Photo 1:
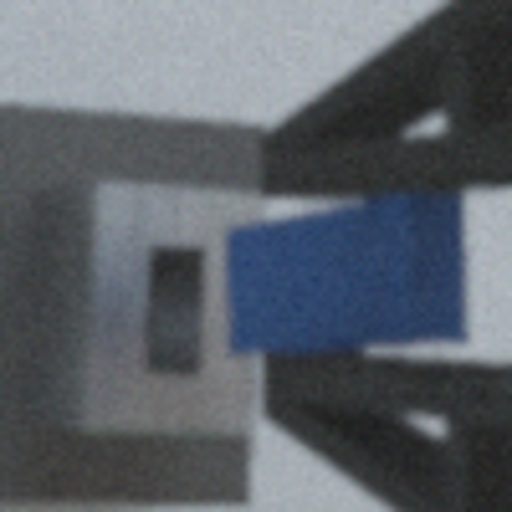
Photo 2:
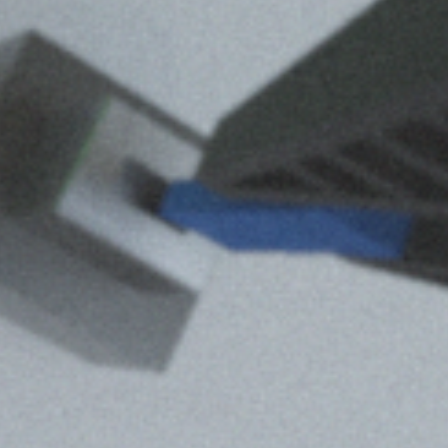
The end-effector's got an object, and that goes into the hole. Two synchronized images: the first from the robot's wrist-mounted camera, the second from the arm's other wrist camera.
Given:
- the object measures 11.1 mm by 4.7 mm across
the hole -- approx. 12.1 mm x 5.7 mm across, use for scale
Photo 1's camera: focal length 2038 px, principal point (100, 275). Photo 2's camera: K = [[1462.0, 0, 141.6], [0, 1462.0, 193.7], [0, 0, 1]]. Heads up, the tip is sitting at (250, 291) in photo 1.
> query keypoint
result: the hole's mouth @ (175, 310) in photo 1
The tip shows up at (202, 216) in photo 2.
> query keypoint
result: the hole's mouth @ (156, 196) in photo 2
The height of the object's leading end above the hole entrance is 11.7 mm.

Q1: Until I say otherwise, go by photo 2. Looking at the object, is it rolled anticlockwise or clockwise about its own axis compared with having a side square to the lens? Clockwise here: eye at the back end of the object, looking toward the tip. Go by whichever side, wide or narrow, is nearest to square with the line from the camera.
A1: Clockwise
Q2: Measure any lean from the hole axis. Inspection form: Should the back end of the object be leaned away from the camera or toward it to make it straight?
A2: The back end should be leaned 3° toward the camera.
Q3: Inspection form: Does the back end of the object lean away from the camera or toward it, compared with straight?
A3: The back end leans 3° away from the camera.
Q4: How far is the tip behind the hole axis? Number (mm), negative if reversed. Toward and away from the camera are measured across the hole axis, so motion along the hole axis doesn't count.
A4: 0.3
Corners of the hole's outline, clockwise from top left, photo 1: (150, 243), (206, 247), (200, 375), (144, 373)
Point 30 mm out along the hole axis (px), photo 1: (315, 315)
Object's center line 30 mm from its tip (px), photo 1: (416, 270)
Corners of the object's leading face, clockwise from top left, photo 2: (173, 178), (245, 218), (231, 252), (158, 213)
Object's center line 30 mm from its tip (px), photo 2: (347, 213)
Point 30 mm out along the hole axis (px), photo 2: (273, 182)
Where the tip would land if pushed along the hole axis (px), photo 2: (160, 219)
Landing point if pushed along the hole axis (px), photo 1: (200, 290)
